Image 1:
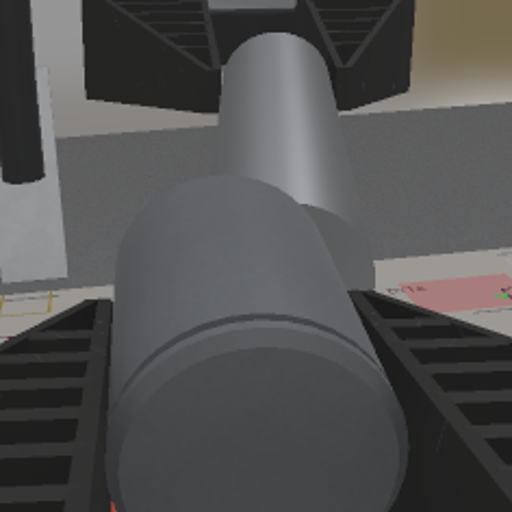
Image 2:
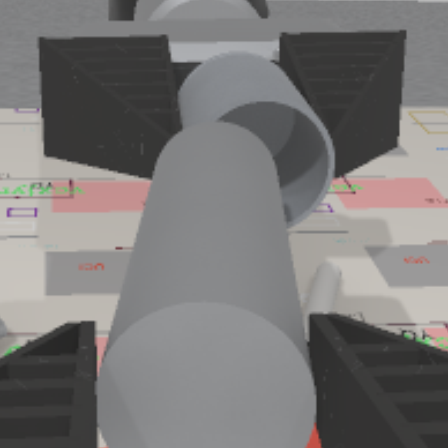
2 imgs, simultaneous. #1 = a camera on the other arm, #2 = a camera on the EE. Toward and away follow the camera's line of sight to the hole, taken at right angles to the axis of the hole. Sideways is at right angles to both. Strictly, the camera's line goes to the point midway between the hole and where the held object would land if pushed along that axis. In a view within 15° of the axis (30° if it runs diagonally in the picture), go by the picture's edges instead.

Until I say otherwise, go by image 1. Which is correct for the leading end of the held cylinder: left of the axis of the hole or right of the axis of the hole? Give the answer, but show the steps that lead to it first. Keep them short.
Leading end at [287, 281], hole at [221, 275]
Gap along the axis ≈ 1.9 mm
Pushed straight in, it lands at [289, 287]
Its miss has a component of 62.7 px right
Scale that way ≈ 6.9 px/mm
Offset = 62.7 / 6.9 = 9.1 mm
Final answer: right
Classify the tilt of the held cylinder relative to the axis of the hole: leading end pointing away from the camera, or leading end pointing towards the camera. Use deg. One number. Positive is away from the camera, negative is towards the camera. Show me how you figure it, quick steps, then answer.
Leading end at [287, 281]
50 mm back along its center line: [279, 151]
If it were straight, that would be at [248, 166]
The difference has a component of 7.2 px towards the camera
At about 4.71 px/mm, that's 7.2 / 4.71 = 1.5 mm
Its tail end leans asin(1.5 / 50) = 2° that way, so its leading end points away from the camera
Final answer: 2
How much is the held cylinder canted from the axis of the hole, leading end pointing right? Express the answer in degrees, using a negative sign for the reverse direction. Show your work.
Leading end at [287, 281]
50 mm back along its center line: [279, 151]
If it were straight, that would be at [248, 166]
The difference has a component of 33.7 px right
At about 5.05 px/mm, that's 33.7 / 5.05 = 6.7 mm
Its tail end leans asin(6.7 / 50) = 8° that way, so its leading end points left
Final answer: -8
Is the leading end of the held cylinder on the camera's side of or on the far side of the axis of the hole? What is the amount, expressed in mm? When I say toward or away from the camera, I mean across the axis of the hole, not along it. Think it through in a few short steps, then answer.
Image 1: leading end at [287, 281], hole at [221, 275]
Image 2: leading end at [215, 181], hole at [261, 166]
Let g be the gap along the axis, d the offset away from image 1's camera, and s the offset to the right in image 1
s ≈ 9.1 mm
In image 1 it looks -2.7 mm out along the axis: 0.45 g - 0.89 d + 0.07 s = -2.7
In image 2 it looks -1.3 mm out along the axis: 0.36 g + 0.72 d - 0.59 s = -1.3
Solving: g = 1.9 mm, d = 4.7 mm
Final answer: 4.7 mm to the far side
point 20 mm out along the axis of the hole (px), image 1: [210, 220]
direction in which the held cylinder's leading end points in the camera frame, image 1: [-0.07, 0.39, -0.92]
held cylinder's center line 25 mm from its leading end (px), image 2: [213, 219]
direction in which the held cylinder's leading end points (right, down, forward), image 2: [0.07, -0.26, 0.96]
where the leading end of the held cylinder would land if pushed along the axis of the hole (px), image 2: [214, 178]
